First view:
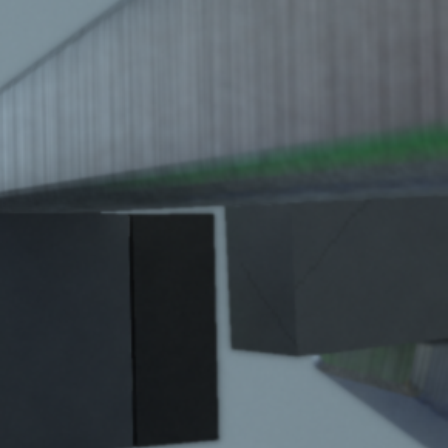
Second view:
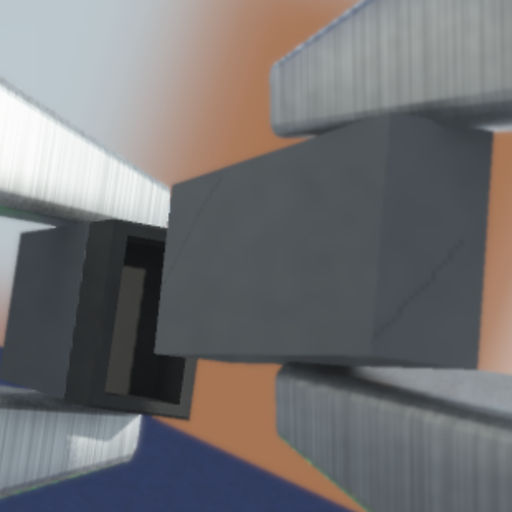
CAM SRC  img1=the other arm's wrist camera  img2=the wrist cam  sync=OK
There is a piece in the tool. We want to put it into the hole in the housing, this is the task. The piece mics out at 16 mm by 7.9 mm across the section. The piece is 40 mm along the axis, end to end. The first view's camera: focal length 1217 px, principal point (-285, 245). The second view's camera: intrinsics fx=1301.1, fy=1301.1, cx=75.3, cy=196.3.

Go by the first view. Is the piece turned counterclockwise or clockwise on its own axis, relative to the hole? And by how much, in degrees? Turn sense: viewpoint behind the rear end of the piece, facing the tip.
counterclockwise, 1°
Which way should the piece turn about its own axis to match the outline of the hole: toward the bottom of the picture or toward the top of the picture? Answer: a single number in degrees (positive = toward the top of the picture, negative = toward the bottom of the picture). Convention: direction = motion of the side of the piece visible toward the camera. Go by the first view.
1
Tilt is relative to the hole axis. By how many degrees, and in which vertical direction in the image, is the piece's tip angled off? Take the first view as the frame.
3° down
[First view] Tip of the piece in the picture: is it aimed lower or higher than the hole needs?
lower
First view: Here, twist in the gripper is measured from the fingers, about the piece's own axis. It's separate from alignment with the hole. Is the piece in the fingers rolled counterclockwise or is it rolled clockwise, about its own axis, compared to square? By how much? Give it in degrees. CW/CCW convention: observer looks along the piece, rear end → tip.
clockwise, 10°
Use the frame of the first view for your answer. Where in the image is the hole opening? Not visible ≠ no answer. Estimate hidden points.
(173, 323)
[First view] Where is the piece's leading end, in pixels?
(258, 267)
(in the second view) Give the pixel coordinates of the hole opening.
(153, 320)
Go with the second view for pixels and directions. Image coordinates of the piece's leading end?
(201, 274)
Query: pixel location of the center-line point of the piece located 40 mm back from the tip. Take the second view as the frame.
(432, 240)
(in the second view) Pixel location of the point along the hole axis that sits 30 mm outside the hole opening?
(279, 331)
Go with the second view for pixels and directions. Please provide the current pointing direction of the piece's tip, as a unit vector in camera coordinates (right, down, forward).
[-0.29, 0.11, 0.95]
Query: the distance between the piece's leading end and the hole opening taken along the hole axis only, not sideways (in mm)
10.5 mm
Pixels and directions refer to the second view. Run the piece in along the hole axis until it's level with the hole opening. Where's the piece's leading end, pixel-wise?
(163, 274)
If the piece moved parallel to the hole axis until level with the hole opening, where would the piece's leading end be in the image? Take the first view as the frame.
(169, 269)
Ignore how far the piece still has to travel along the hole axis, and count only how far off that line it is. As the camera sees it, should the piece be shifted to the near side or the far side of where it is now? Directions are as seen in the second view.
the near side
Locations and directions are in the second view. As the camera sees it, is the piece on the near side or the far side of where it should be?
the far side
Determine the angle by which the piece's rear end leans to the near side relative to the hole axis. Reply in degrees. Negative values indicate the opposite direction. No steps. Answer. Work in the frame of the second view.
0
